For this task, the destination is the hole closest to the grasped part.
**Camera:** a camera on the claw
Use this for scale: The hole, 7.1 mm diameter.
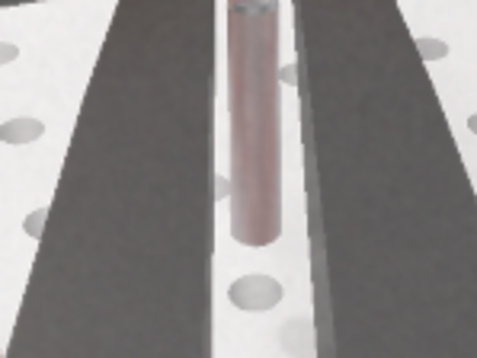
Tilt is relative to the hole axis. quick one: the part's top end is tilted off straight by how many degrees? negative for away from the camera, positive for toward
-8.4°
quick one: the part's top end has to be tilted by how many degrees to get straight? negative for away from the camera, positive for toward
+8.4°
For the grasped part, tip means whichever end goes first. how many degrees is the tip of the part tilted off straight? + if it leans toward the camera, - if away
+8.4°
